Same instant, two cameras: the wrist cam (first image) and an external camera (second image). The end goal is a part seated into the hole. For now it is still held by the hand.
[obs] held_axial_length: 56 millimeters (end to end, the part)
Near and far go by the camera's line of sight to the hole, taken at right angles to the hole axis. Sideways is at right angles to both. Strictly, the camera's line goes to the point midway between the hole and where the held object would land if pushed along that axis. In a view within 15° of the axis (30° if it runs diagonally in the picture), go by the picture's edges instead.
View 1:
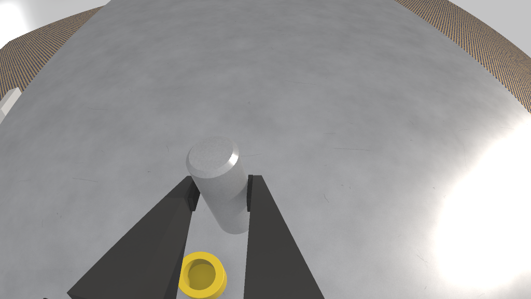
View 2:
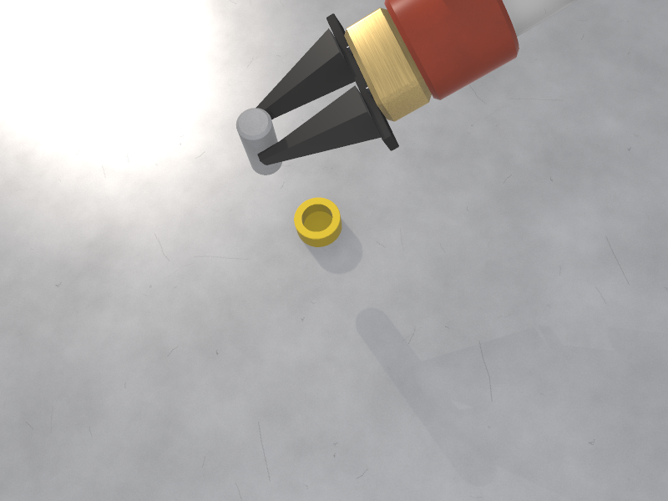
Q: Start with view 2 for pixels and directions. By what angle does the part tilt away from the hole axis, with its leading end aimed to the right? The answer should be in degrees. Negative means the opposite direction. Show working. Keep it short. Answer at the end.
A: Leading end at (266, 161)
50 mm back along its center line: (254, 126)
If it were straight, that would be at (252, 120)
The difference has a component of 0.9 px to the right
At about 1.59 px/mm, that's 0.9 / 1.59 = 0.6 mm
Its back end leans asin(0.6 / 50) = 1° that way, so its leading end points to the left
Answer: -1
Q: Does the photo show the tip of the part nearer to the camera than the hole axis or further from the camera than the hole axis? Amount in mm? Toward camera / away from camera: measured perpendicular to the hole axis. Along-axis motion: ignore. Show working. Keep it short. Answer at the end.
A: View 2: leading end at (266, 161), hole at (317, 217)
View 1: leading end at (237, 217), hole at (199, 274)
Let g be the gap along the axis, d the offset away from view 2's camera, and s the offset to the right in view 2
s ≈ -22.4 mm
In view 2 it looks 46.9 mm out along the axis: 0.46 g + 0.89 d + 0.04 s = 46.9
In view 1 it looks 11.4 mm out along the axis: 0.35 g - 0.67 d - 0.65 s = 11.4
Solving: g = 47.1 mm, d = 29.3 mm
Answer: 29.3 mm further
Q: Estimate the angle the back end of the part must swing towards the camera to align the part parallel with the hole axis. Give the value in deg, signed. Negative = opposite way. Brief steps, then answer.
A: If it were straight, the part would be seen about 33° from end-on
It's seen about 27° from end-on
Its back end leans 33 - 27 = 6° nearer to the camera, so its leading end points further from the camera
Answer: -6
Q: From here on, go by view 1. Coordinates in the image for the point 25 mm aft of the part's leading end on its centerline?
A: (227, 194)
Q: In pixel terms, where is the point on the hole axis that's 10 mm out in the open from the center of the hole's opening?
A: (195, 270)
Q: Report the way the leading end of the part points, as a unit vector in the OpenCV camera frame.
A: [0.11, 0.66, 0.74]
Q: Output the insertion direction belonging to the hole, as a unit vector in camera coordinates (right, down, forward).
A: [0.01, 0.67, 0.74]
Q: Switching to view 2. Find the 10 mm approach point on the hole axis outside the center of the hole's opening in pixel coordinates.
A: (315, 211)
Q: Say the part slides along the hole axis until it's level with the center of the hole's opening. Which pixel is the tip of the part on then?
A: (278, 193)
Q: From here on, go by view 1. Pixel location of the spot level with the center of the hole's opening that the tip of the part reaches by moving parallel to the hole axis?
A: (244, 247)
